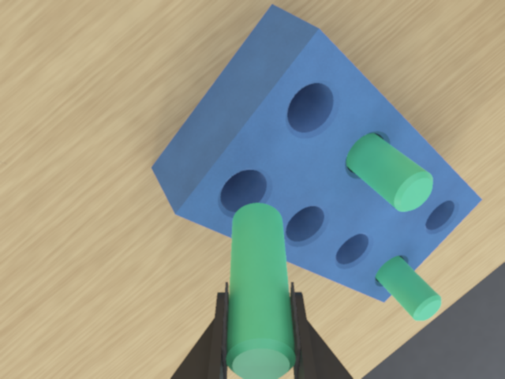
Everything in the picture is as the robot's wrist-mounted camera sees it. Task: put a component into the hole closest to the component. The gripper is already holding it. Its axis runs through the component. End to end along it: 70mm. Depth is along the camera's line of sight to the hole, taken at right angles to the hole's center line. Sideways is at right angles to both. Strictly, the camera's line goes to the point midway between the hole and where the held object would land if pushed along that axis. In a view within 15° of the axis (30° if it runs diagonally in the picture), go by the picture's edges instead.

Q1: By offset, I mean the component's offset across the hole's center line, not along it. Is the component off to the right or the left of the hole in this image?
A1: The left
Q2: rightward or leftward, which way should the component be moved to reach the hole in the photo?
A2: rightward
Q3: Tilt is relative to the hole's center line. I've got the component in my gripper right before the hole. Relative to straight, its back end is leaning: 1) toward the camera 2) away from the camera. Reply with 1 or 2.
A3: 1
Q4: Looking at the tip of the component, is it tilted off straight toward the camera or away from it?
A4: Away
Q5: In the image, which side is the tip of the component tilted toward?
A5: Right
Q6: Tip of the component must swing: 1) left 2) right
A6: 1
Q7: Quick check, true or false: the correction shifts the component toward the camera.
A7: True
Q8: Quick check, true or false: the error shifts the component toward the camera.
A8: False
